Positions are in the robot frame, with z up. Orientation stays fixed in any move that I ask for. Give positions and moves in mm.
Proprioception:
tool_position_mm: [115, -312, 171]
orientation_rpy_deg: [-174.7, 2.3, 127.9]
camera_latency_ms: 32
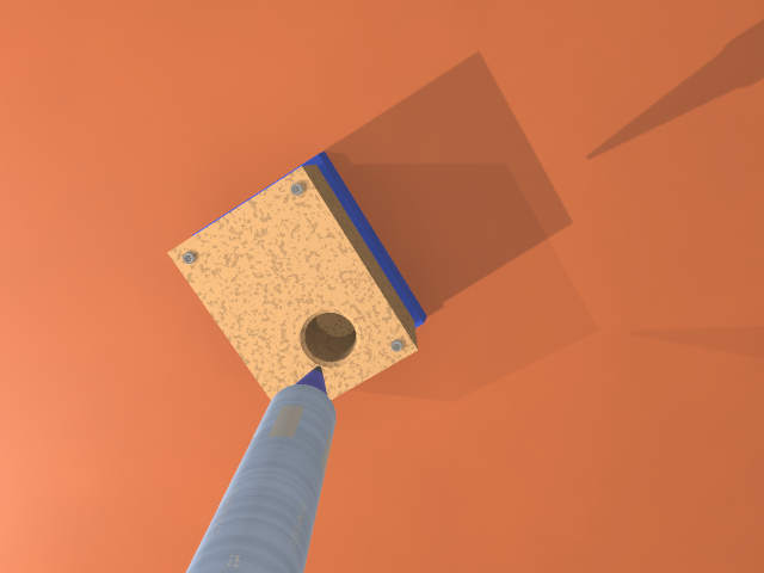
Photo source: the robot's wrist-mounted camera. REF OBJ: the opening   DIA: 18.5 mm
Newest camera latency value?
32 ms
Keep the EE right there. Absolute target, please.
[115, -312, 171]
